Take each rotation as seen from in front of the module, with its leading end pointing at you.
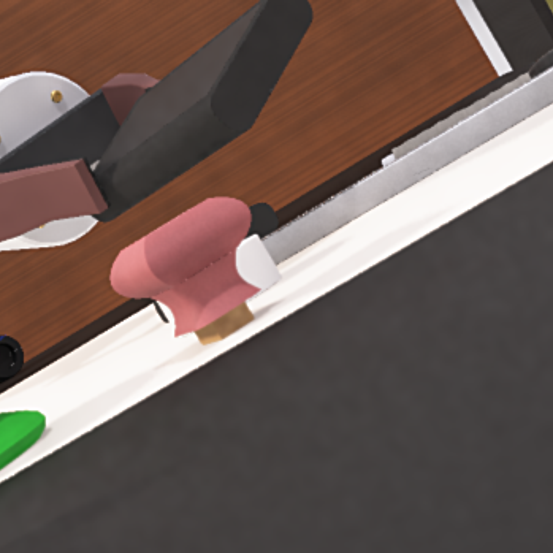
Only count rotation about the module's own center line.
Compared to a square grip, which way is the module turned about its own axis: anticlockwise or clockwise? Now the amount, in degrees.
19° anticlockwise
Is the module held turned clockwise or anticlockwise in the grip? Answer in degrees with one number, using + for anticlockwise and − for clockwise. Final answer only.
19
